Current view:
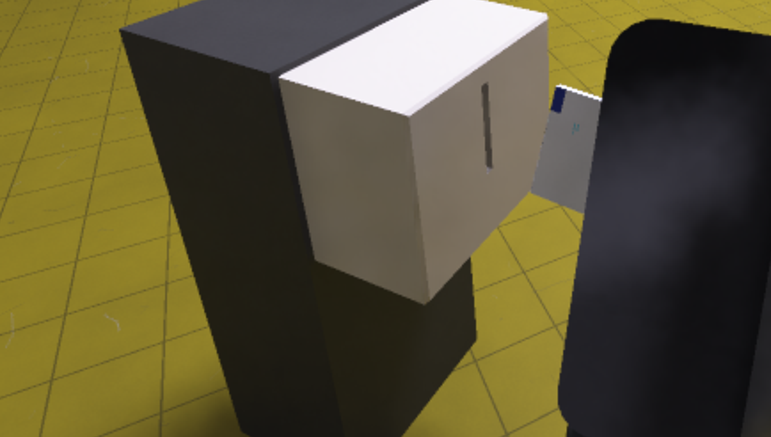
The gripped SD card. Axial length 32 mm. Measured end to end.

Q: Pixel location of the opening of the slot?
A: [487, 128]
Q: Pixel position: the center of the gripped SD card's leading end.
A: [544, 138]
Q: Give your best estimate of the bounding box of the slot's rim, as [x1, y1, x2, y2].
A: [481, 81, 492, 174]
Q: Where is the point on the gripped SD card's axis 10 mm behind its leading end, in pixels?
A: [586, 153]
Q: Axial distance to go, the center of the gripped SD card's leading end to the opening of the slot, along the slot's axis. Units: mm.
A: 19.1 mm
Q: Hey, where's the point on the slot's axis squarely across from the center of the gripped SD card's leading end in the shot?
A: [559, 149]
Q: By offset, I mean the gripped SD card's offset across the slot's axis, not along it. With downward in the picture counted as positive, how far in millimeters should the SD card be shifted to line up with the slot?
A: +1.5 mm
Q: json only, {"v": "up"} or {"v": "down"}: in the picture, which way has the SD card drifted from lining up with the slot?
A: {"v": "up"}
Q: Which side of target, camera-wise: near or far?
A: Near.
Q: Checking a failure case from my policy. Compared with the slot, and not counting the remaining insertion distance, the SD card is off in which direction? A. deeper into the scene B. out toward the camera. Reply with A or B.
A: B
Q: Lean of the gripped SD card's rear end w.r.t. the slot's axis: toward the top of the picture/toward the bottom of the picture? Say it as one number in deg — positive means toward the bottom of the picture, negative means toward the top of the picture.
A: 4
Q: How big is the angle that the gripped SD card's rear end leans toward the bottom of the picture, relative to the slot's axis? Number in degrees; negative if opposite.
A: 4
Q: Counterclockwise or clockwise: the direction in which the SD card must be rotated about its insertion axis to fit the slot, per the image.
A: counterclockwise
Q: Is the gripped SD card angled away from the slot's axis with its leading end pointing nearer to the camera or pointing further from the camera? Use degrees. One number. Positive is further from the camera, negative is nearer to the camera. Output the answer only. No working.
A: -2
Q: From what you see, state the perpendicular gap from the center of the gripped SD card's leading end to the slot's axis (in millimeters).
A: 9.1
